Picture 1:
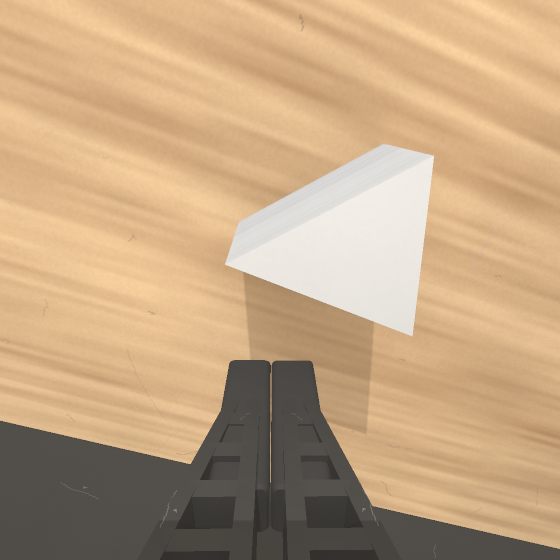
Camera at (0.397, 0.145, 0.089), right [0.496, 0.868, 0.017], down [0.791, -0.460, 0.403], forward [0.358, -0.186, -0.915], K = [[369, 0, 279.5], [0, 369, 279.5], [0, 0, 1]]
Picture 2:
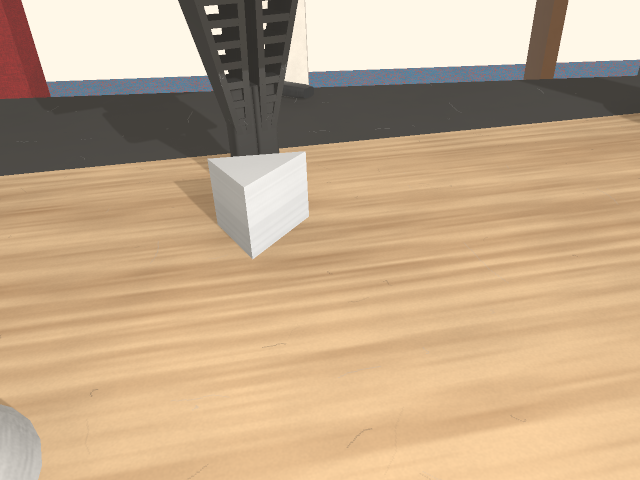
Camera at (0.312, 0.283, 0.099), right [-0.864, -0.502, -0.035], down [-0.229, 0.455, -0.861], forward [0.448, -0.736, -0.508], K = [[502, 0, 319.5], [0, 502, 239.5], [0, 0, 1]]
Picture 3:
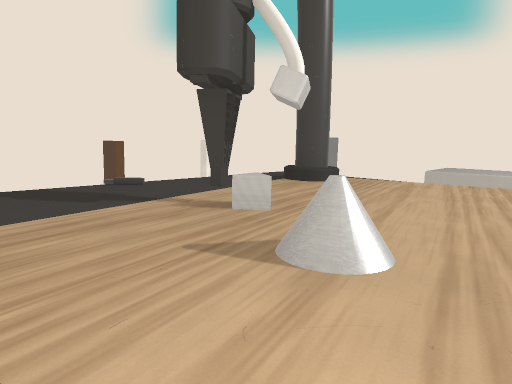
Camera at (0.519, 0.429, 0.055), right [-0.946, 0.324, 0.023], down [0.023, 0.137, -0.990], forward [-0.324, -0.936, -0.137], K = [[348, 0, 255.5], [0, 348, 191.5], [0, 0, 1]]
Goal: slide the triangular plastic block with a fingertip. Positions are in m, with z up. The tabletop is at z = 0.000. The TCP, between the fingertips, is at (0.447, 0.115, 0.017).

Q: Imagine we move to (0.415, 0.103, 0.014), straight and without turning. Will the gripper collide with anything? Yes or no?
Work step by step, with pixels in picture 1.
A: Path of the gripper's tip: (271, 378) to (152, 294)
Height above the table: 0.017 m to 0.014 m
Nothing is in the way.
Answer: No

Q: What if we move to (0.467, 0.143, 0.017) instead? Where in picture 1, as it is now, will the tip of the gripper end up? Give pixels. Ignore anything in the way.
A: (408, 389)
